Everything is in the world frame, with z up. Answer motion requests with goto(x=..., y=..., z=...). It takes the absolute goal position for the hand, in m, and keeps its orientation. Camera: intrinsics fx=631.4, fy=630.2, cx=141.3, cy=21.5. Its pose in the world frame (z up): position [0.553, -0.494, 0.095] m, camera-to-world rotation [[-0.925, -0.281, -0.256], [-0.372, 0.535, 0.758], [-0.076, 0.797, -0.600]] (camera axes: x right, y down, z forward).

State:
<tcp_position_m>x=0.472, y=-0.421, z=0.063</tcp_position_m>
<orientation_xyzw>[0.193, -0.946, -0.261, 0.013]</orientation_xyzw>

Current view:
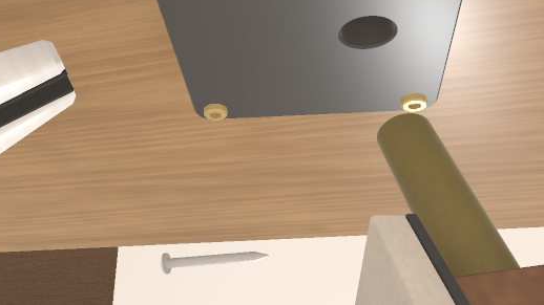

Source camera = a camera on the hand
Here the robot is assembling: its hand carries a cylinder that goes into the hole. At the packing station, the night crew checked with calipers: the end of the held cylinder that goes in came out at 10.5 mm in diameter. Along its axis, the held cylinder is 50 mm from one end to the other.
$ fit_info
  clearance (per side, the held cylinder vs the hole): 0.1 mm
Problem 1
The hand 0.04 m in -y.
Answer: goto(x=0.472, y=-0.461, z=0.063)
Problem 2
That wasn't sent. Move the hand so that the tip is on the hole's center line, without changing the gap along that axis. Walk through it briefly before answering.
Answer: Now at x=0.472, y=-0.421, z=0.063
Move by x=0.007, y=-0.002, z=0.000
x: 0.472 + 0.007 = 0.479
y: -0.421 - 0.002 = -0.423
z: 0.063 + 0.000 = 0.063
=> goto(x=0.479, y=-0.423, z=0.063)
